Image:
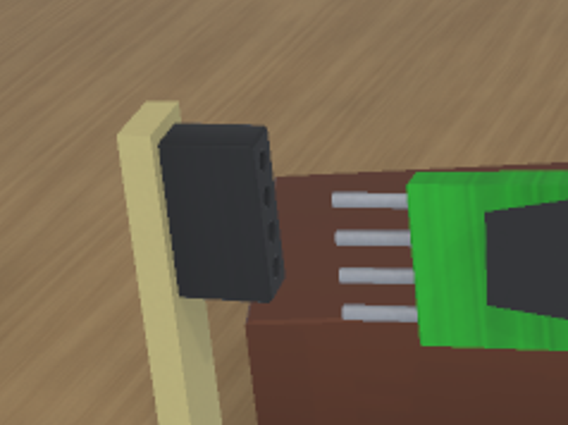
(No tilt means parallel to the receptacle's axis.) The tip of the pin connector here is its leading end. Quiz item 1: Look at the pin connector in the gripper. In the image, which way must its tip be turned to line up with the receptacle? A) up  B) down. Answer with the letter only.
A
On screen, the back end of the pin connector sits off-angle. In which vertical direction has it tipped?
Up
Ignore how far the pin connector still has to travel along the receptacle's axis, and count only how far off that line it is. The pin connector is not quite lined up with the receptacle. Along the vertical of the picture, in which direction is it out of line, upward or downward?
Downward
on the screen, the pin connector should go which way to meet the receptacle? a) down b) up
b
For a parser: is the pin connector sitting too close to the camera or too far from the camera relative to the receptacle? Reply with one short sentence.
It is too far from the camera.
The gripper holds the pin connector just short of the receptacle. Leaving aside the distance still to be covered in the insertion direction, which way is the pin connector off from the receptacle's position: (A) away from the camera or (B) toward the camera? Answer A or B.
A
